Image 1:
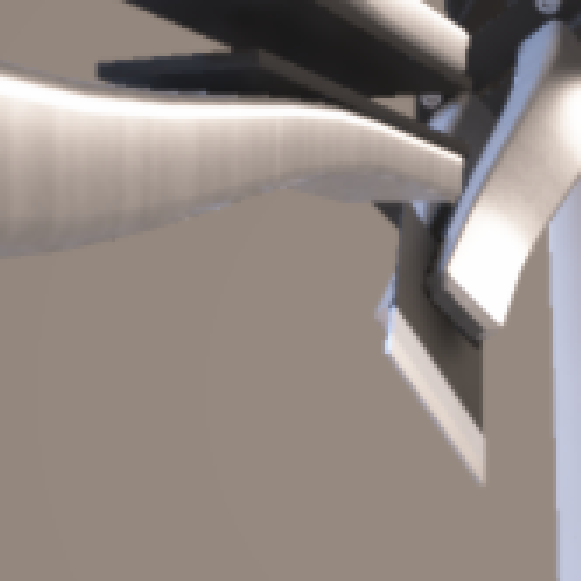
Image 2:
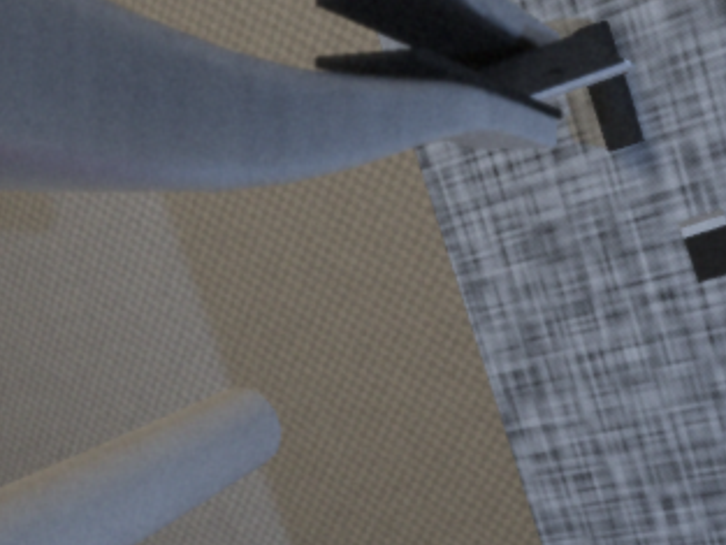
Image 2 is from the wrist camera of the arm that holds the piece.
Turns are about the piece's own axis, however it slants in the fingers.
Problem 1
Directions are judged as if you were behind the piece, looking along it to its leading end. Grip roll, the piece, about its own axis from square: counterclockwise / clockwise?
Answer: counterclockwise

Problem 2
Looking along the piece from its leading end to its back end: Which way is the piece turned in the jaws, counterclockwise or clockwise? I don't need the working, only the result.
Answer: clockwise

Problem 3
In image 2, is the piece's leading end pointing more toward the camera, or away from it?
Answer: away

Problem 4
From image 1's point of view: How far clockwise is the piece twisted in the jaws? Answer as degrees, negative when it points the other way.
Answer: 17
